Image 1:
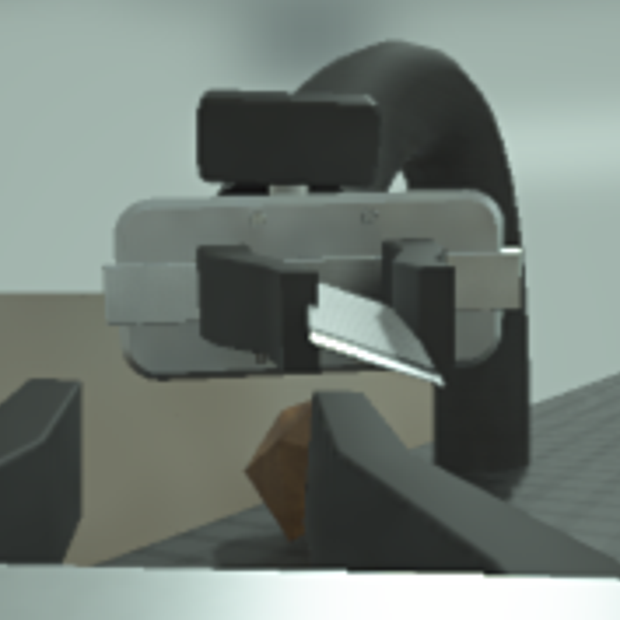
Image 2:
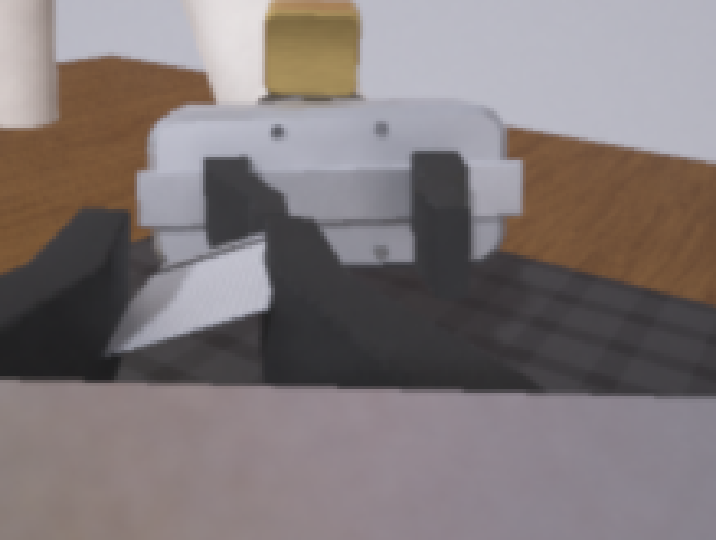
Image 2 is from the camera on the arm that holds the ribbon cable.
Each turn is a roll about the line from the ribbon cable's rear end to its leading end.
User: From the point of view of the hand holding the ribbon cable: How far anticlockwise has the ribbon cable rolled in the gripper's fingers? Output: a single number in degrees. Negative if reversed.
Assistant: 20
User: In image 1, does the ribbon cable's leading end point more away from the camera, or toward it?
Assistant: toward
